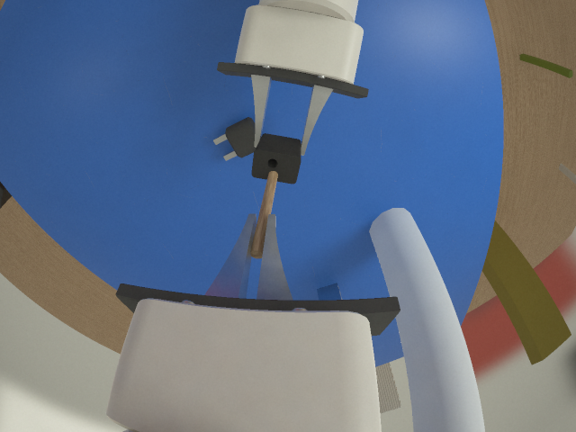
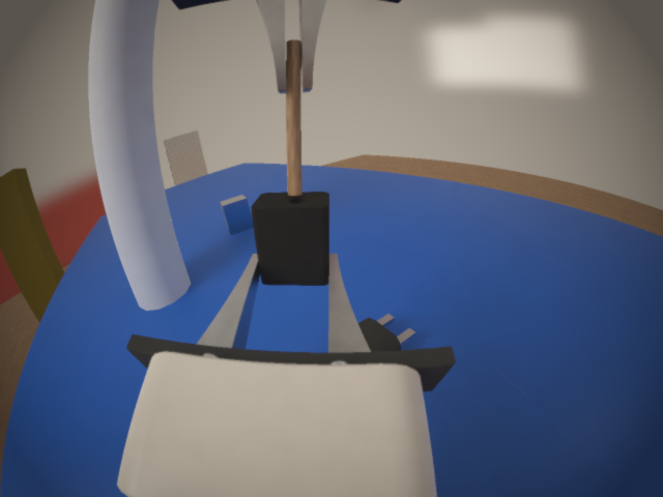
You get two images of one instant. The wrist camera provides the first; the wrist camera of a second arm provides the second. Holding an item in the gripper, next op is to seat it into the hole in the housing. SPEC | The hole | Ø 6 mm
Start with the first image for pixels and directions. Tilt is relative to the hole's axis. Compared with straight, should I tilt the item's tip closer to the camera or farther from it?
Farther from the camera.
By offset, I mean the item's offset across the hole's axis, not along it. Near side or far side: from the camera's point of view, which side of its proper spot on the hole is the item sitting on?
Far side
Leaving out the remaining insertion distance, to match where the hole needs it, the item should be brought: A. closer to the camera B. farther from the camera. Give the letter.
A
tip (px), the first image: x=273, y=174
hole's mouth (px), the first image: x=272, y=163
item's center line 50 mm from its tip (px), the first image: x=260, y=234
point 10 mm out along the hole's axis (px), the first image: x=270, y=170
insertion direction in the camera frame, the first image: [0.05, -0.60, 0.80]
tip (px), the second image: x=295, y=194
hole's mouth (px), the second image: x=296, y=200
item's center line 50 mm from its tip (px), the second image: x=293, y=69
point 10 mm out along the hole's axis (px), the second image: x=295, y=174
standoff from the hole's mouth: 0.4 mm
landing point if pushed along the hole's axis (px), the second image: x=295, y=195
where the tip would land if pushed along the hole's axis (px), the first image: x=273, y=174
